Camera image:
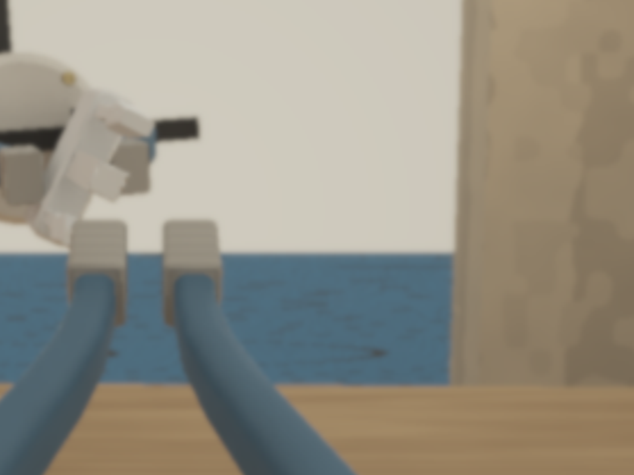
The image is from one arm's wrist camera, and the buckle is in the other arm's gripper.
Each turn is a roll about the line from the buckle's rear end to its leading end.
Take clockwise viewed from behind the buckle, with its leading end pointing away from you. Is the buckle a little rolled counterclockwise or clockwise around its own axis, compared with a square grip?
Counterclockwise
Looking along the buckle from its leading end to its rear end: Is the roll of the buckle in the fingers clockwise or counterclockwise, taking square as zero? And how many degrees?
30 degrees clockwise
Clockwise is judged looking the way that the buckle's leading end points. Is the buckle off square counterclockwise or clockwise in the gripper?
Counterclockwise
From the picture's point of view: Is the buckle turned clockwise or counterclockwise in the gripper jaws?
Clockwise
